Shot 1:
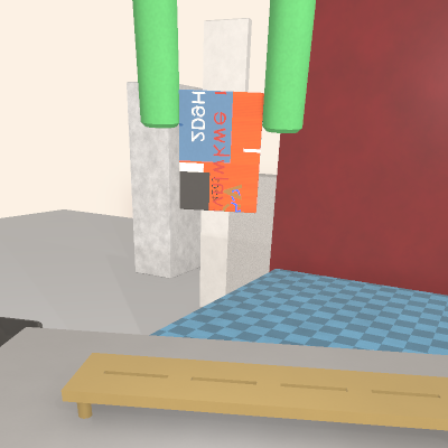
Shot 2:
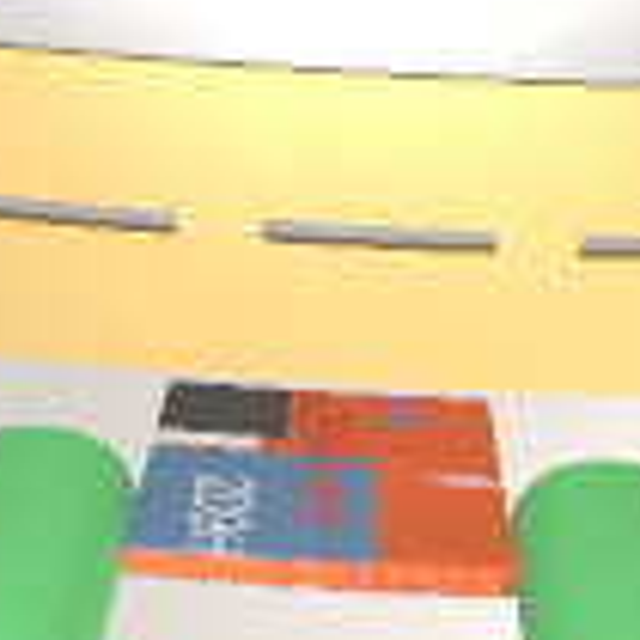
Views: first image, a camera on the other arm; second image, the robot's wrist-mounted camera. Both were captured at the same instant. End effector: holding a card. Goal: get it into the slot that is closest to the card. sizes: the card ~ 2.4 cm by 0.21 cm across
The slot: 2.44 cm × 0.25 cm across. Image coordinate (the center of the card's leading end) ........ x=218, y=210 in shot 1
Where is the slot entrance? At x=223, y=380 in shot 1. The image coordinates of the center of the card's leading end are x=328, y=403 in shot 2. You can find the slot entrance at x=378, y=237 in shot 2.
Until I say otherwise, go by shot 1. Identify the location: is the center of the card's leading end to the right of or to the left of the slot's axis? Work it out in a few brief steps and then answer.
Leading end at x=218, y=210, slot at x=223, y=380
Gap along the axis ≈ 59.6 mm
Pushed straight in, it lands at x=213, y=379
Its miss has a component of 11.0 px to the left
Scale that way ≈ 2.69 px/mm
Offset = 11.0 / 2.69 = 4.1 mm
Final answer: Left
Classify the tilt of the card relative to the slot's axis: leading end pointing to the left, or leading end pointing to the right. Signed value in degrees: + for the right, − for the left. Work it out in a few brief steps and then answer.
Leading end at x=218, y=210
30 mm back along its center line: x=221, y=99
If it were straight, that would be at x=221, y=99
The difference has a component of 0.0 px to the right
At about 3.51 px/mm, that's 0.0 / 3.51 = 0.0 mm
Its rear end leans asin(0.0 / 30) = 0° that way
Final answer: 0
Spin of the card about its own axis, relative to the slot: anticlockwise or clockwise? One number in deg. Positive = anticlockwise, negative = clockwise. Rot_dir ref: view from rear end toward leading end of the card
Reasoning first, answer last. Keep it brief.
Across its leading end, its midline runs from x=180, y=208 to x=256, y=212
Matched to the slot, that would run from x=180, y=208 to x=256, y=212
So it's rolled about 0°
Final answer: 0
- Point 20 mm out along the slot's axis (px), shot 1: x=226, y=330
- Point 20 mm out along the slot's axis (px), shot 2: x=379, y=283
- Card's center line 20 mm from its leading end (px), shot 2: x=323, y=502
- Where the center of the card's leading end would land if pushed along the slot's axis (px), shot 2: x=339, y=234
